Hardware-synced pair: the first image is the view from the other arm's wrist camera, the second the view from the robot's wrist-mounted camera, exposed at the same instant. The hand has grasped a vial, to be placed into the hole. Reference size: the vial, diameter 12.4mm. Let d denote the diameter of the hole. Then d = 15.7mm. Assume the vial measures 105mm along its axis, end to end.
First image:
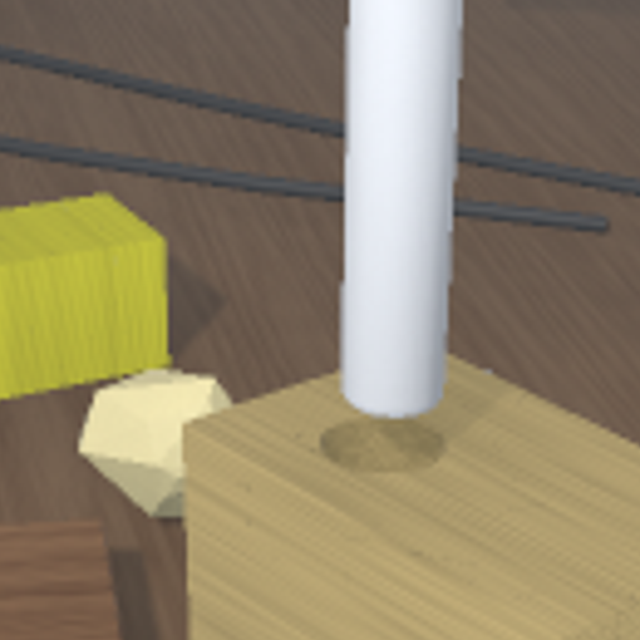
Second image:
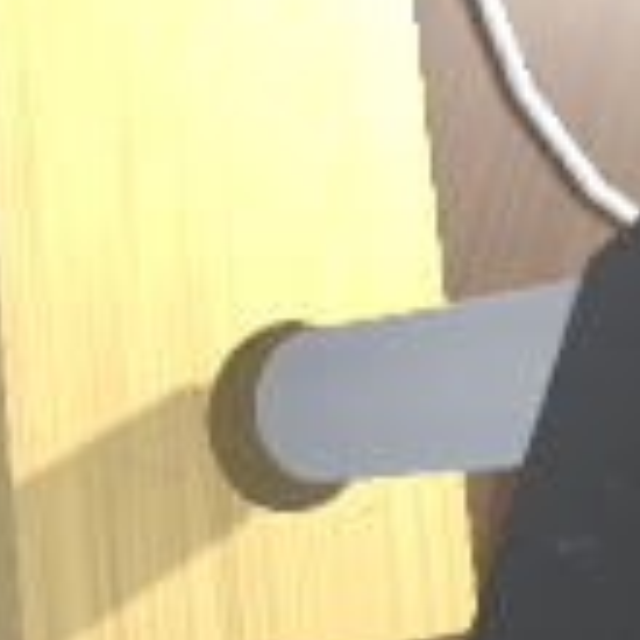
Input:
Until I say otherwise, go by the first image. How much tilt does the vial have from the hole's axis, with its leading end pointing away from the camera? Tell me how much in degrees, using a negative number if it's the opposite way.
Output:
0
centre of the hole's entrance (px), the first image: (382, 444)
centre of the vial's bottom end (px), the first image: (392, 397)
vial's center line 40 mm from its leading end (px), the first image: (403, 64)
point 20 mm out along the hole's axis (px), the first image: (386, 289)
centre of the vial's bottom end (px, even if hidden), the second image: (318, 404)
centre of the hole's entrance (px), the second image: (292, 416)
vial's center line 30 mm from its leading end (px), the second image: (501, 380)
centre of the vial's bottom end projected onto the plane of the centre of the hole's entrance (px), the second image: (283, 408)
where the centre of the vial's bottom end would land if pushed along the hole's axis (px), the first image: (391, 444)
